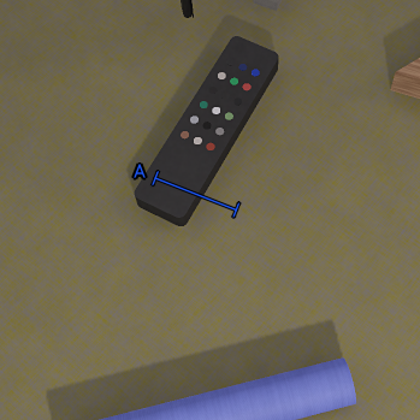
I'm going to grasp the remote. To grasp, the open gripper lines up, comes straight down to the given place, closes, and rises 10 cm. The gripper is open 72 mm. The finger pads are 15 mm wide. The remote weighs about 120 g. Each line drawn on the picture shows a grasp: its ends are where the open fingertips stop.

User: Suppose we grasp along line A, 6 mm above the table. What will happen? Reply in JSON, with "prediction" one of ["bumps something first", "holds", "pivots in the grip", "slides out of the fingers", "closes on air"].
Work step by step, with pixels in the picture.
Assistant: Open fingertips: [155, 178] and [236, 209]
Way in: a finger hits the remote at [157, 163].
Answer: {"prediction": "bumps something first"}
